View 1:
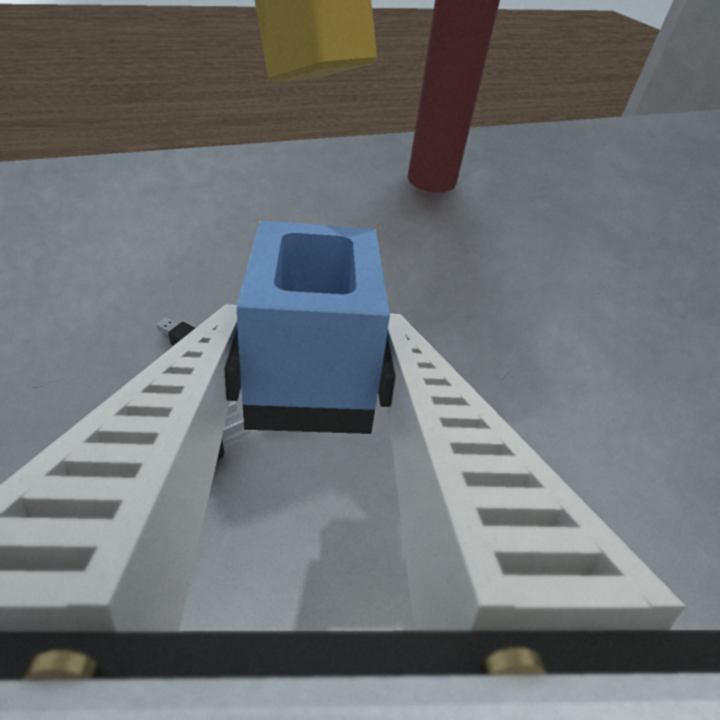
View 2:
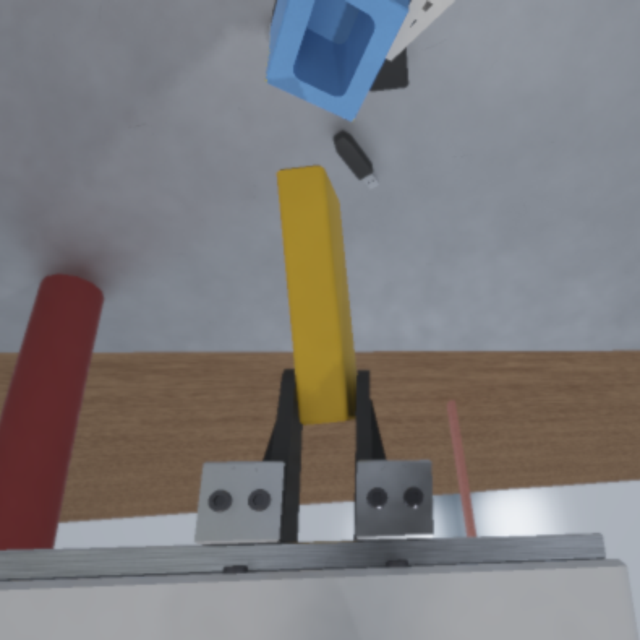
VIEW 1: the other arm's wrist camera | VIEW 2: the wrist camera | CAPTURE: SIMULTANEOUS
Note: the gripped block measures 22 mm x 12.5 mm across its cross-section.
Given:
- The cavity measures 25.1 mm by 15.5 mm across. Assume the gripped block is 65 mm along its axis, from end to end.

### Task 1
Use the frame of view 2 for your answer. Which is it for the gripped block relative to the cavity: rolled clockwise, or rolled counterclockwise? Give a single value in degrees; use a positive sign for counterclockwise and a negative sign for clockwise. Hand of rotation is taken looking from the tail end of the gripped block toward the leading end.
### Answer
33

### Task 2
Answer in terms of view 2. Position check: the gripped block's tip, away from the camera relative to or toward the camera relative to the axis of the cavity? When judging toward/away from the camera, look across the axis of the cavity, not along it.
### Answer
away

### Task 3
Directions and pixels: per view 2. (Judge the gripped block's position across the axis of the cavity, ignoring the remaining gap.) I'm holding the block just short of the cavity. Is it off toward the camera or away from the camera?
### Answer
It's off away from the camera.

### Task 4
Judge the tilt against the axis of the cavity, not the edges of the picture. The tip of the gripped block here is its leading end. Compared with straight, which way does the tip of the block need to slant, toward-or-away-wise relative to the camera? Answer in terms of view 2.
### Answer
Away from the camera

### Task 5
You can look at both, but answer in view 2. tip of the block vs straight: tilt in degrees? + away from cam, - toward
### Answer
-16°

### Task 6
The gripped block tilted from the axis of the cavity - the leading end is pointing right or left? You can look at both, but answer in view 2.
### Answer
left

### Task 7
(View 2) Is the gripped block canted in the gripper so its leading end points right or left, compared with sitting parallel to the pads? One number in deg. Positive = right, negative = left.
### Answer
-6

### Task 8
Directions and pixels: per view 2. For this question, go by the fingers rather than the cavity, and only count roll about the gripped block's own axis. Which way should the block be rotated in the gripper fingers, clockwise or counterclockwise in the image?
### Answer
Clockwise

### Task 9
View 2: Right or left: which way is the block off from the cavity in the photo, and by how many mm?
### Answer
Left, 4 mm

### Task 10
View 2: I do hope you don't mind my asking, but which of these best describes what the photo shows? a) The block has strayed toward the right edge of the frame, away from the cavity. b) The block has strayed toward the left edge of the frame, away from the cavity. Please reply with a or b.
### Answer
b
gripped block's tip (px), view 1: (320, 73)
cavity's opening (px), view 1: (316, 260)
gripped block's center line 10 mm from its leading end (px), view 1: (311, 11)
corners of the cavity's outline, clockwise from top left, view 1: (282, 231), (352, 236), (357, 295), (272, 290)
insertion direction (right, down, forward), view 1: [-0.10, 0.78, 0.61]
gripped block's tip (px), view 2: (310, 185)
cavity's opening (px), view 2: (332, 49)
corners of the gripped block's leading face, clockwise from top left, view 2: (278, 169), (320, 164), (336, 200), (301, 204)
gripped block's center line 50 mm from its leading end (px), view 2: (327, 366)
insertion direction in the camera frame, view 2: [-0.04, -0.94, 0.33]
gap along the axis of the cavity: 31 mm
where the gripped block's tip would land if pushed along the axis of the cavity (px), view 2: (314, 103)
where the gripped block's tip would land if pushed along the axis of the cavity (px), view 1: (314, 225)

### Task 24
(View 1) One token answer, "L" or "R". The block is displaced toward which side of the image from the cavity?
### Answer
L

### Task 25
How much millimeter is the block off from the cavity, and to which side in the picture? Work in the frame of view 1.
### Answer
1 mm to the left

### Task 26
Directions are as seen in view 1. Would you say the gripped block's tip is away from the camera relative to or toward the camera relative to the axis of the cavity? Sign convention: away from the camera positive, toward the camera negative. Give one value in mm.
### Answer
17

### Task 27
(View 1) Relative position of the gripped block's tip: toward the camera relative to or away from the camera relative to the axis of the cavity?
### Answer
away
